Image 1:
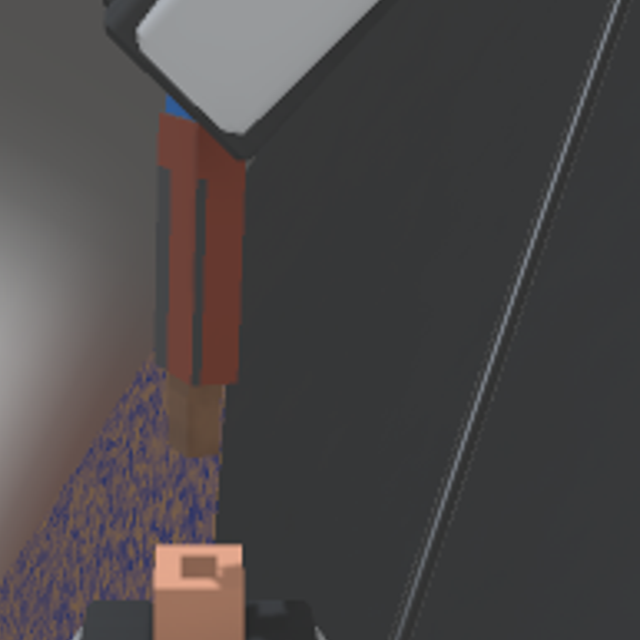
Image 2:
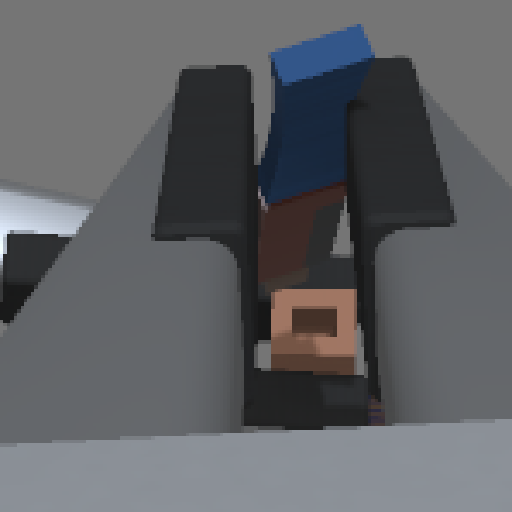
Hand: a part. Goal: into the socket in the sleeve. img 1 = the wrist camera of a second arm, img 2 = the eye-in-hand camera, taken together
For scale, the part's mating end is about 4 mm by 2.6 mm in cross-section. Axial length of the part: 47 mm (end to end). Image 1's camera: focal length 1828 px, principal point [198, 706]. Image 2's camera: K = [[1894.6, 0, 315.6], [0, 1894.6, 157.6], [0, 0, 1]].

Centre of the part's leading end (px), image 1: [192, 450]
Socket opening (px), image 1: [198, 566]
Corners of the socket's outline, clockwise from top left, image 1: [180, 555], [217, 555], [218, 577], [179, 577]
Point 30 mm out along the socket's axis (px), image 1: [198, 181]
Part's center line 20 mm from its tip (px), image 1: [200, 174]
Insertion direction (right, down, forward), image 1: [0.00, 0.88, 0.47]
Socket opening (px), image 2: [314, 321]
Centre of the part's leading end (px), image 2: [281, 276]
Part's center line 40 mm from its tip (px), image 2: [315, 94]
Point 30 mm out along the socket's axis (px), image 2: [314, 198]
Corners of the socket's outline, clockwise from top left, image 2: [292, 307], [336, 307], [336, 335], [291, 335]
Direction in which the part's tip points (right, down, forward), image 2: [-0.08, 0.40, 0.91]
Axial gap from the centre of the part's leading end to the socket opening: 10.9 mm
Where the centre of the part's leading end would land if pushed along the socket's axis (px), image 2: [283, 316]
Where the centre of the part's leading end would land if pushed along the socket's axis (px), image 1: [193, 582]

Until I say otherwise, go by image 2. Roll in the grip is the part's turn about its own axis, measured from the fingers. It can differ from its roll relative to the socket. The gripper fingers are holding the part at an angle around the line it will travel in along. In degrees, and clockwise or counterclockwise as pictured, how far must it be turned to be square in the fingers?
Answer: 18.5 degrees, clockwise

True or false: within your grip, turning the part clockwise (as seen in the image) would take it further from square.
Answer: False

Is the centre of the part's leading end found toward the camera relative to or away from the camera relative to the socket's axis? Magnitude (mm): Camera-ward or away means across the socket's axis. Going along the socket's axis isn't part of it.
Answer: Away, 0.6 mm

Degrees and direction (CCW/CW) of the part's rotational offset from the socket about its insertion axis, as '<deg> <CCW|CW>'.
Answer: 22.1 CCW

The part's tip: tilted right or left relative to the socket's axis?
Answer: Left

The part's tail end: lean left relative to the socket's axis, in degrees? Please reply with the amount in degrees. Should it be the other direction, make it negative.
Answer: -4.5

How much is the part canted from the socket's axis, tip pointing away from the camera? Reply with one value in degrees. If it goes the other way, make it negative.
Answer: 1.8

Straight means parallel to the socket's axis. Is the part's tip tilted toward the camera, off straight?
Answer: No.

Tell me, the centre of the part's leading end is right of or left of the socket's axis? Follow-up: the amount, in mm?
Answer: Left, 3.1 mm

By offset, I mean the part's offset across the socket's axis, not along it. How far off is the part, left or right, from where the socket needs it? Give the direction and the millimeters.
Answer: 3.1 mm left

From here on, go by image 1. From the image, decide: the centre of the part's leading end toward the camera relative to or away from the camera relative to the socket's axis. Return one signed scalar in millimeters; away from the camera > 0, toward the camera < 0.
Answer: -3.1

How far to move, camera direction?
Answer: 3.1 mm away from the camera.
